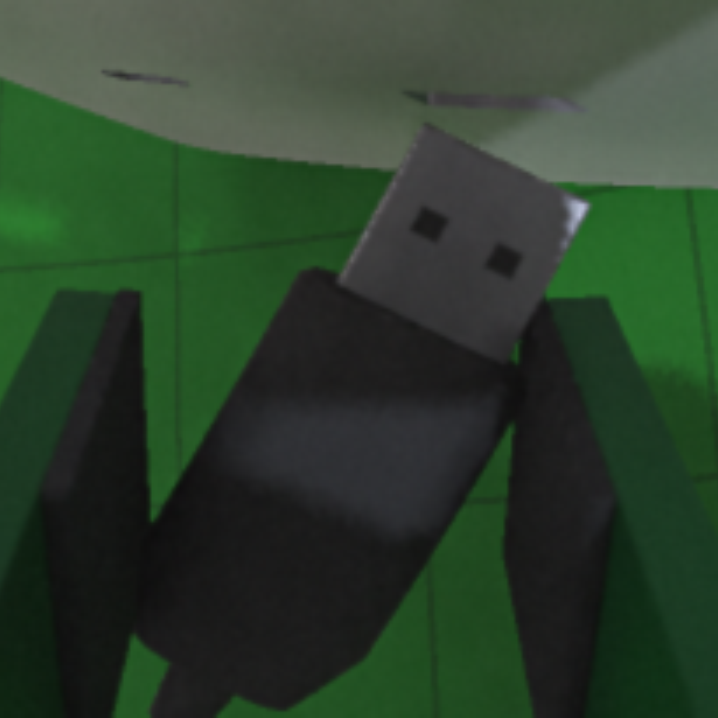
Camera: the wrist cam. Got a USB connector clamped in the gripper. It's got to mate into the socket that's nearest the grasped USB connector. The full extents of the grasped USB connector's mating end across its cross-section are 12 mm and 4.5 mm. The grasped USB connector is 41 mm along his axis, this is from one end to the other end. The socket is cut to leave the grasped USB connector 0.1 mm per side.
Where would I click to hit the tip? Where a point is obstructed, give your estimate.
(506, 162)
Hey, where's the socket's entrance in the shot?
(493, 102)
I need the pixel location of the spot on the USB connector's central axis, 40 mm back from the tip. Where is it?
(218, 654)
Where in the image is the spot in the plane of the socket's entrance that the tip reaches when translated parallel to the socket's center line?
(515, 97)
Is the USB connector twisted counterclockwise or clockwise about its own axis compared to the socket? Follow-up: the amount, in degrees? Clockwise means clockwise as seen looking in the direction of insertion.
Clockwise, 30.0°
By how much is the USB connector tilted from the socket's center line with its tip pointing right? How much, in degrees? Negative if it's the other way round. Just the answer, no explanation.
19.3
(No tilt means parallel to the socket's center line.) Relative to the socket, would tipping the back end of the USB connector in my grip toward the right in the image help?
Yes
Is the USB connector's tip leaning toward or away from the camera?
It's leaning toward the camera.
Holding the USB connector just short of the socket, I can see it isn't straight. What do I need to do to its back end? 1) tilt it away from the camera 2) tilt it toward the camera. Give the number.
2
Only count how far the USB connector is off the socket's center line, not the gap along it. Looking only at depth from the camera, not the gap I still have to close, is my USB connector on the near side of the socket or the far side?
It's on the near side.
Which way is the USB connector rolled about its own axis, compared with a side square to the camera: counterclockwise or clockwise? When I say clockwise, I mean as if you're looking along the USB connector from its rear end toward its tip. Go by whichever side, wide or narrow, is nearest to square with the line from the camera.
Clockwise
